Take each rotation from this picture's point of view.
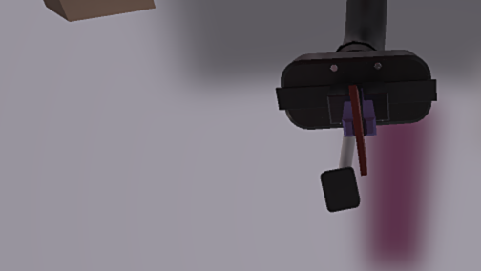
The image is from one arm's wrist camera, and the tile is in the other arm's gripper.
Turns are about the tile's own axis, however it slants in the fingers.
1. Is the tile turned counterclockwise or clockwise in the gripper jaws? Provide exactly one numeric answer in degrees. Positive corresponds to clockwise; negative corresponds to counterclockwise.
-2
